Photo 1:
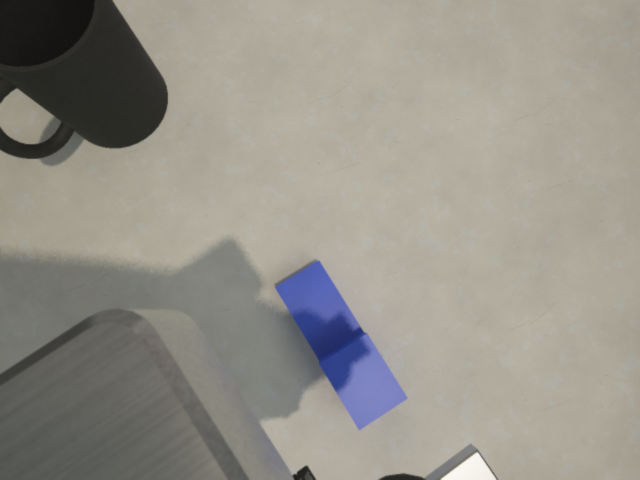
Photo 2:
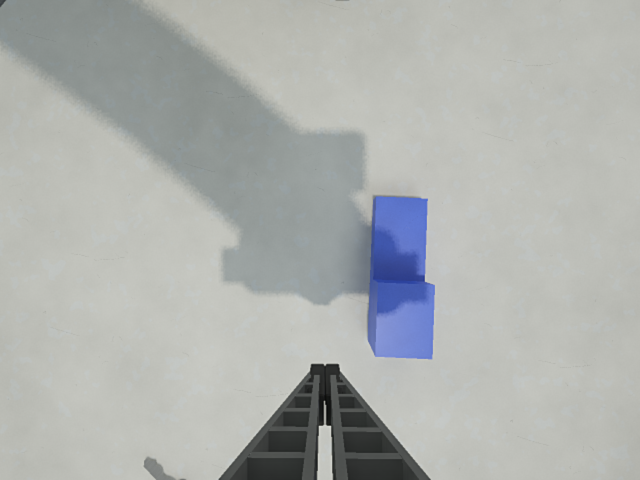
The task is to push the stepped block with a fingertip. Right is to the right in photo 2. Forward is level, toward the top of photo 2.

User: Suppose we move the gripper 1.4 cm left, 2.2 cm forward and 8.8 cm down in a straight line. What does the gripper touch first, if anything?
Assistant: Nothing
